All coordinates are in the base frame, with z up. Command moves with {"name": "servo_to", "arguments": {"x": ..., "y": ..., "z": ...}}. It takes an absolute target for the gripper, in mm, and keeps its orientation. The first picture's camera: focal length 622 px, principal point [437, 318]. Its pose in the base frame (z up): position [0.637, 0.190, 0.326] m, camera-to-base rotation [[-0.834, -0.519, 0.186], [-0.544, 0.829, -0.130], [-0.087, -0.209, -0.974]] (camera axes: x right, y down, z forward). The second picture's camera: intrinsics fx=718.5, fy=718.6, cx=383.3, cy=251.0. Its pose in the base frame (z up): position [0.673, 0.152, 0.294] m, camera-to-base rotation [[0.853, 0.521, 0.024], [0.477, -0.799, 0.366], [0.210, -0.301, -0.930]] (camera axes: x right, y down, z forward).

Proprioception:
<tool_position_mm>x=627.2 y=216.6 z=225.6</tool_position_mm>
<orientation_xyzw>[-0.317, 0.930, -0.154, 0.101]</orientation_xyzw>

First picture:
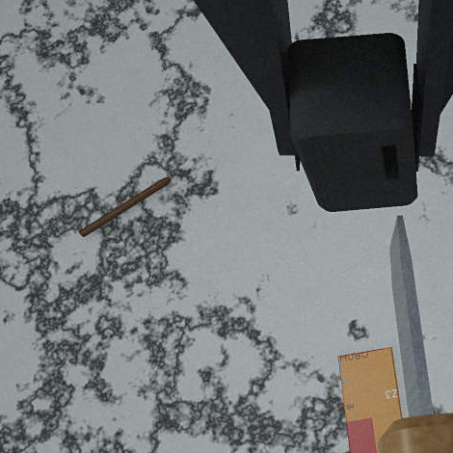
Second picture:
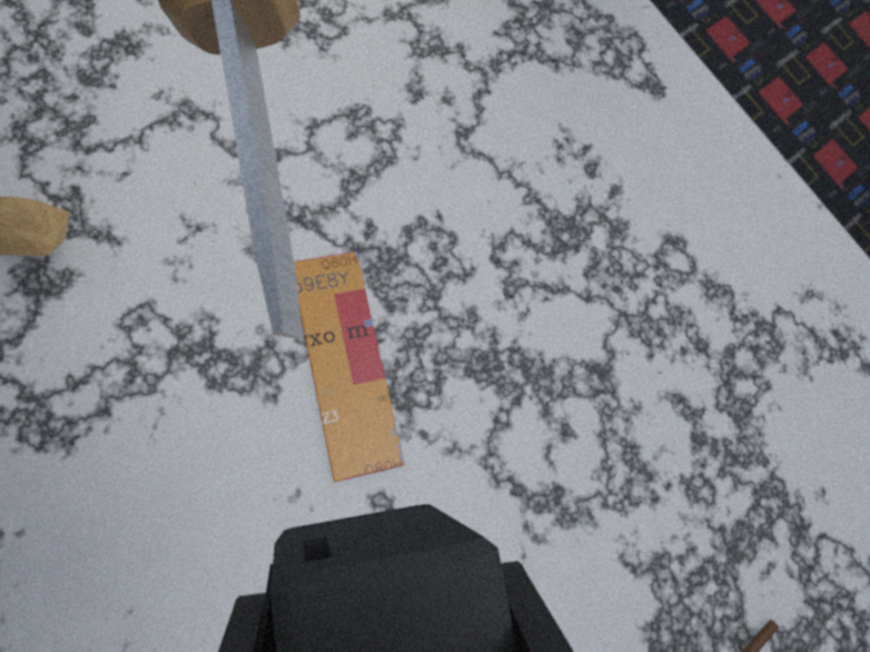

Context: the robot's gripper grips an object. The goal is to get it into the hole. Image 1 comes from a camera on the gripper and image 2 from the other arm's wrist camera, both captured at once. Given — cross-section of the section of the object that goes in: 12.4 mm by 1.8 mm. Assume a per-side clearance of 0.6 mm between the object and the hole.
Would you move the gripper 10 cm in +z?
{"name": "servo_to", "arguments": {"x": 627.2, "y": 216.6, "z": 325.6}}

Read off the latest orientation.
[-0.317, 0.930, -0.154, 0.101]

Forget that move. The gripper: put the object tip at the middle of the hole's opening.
{"name": "servo_to", "arguments": {"x": 642.6, "y": 200.5, "z": 208.3}}
